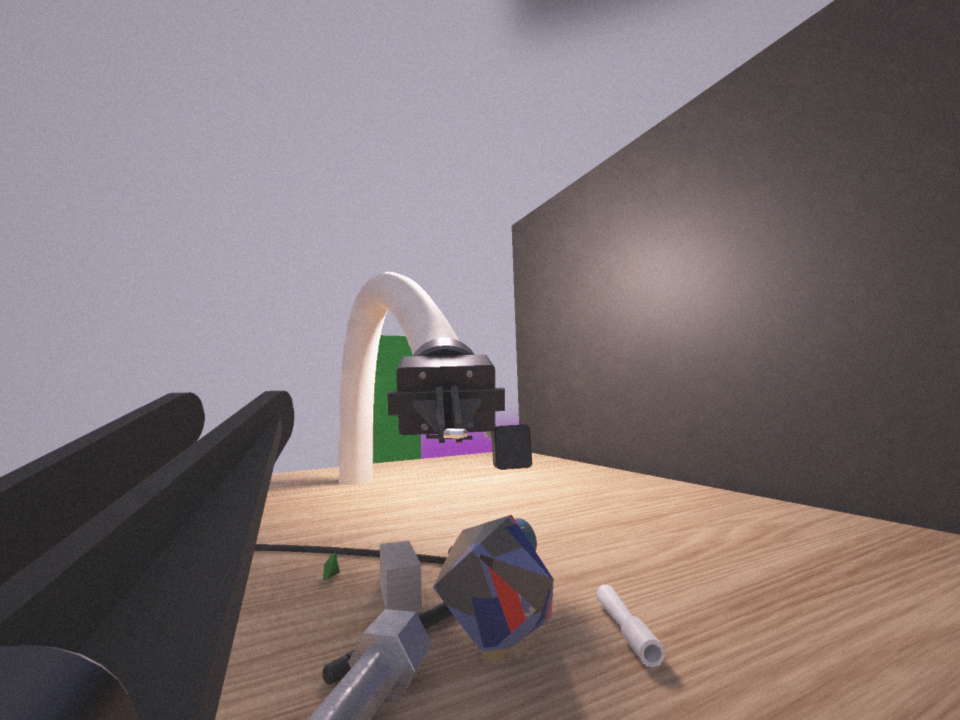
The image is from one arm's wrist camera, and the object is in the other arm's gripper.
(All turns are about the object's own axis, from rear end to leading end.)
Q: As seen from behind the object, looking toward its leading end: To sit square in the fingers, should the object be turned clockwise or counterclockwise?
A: Clockwise
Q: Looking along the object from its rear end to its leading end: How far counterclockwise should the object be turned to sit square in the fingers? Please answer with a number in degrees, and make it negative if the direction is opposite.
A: -4
